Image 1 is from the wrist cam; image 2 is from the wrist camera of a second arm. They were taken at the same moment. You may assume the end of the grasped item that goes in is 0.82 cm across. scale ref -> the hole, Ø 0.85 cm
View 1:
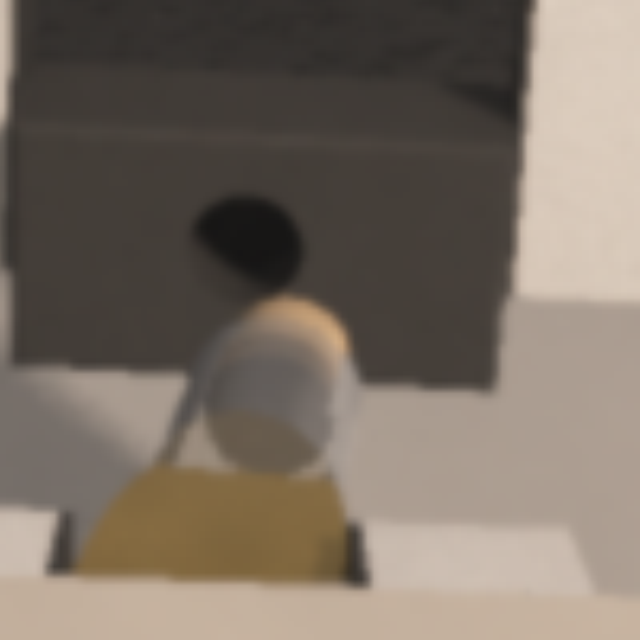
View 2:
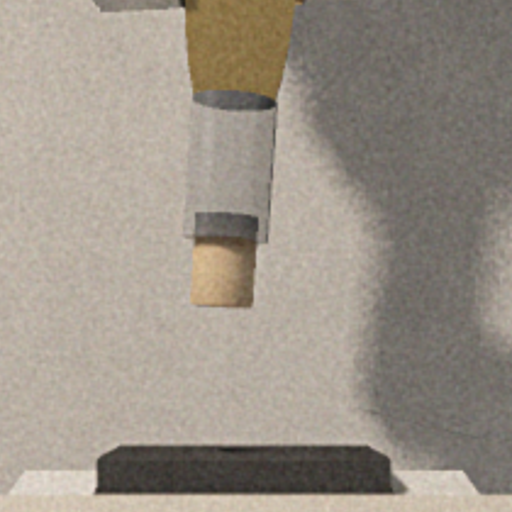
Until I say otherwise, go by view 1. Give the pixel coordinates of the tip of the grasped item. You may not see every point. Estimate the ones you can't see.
[287, 356]
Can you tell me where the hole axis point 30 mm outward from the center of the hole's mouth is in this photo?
[220, 413]
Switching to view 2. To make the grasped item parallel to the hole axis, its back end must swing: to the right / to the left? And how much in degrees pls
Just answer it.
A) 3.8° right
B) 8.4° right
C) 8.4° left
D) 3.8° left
D
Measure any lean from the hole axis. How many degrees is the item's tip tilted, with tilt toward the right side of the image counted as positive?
-3.8°
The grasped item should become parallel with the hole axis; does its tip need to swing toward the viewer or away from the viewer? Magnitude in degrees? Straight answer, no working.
2.9° toward
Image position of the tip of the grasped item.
[221, 306]
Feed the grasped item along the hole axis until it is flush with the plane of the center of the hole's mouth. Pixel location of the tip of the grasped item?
[221, 450]
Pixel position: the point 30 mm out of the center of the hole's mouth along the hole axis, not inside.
[250, 218]
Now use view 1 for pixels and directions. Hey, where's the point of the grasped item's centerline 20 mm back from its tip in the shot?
[253, 466]
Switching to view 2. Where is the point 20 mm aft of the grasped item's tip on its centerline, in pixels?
[231, 147]
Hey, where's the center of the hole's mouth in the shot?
[250, 450]
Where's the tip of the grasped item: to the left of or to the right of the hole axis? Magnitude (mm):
3.8 mm left
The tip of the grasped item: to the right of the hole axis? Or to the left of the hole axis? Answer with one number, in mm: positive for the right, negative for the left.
-3.8
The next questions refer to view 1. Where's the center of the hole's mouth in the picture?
[245, 250]
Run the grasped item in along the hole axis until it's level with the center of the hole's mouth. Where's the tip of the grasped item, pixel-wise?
[297, 259]
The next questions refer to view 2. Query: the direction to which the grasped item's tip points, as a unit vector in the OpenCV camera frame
[-0.07, 0.98, 0.16]
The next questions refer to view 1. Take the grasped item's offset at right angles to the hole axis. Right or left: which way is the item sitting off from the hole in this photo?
right
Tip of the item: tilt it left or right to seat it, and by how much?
Left by 4.1°
